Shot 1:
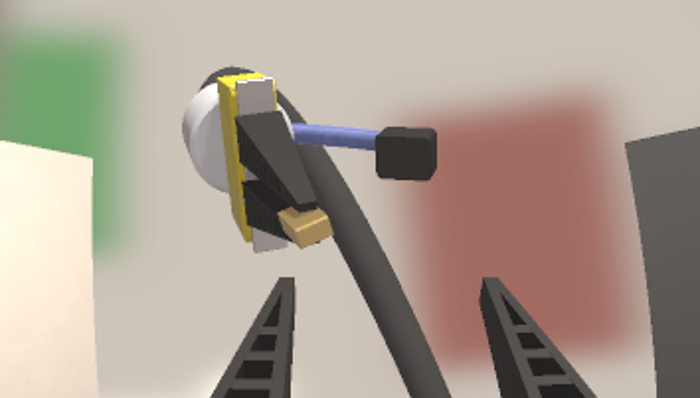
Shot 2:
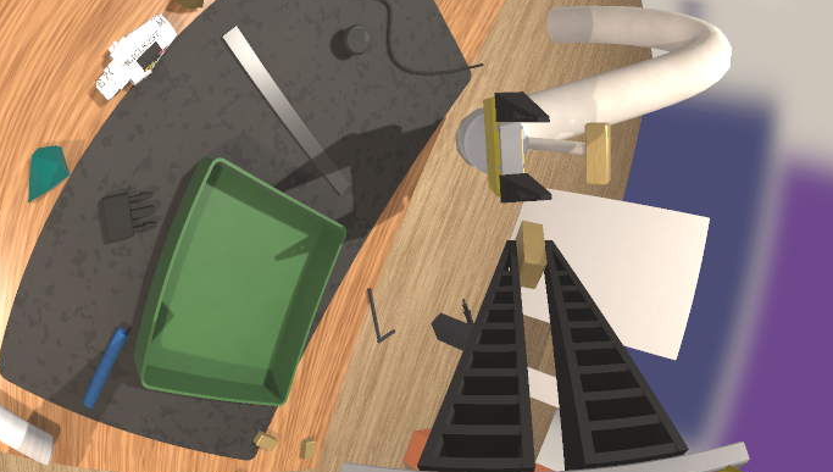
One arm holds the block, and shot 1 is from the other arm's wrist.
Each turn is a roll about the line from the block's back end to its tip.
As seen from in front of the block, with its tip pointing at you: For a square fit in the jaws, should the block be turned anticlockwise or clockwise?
clockwise
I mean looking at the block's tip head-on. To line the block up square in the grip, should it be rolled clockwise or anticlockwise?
clockwise
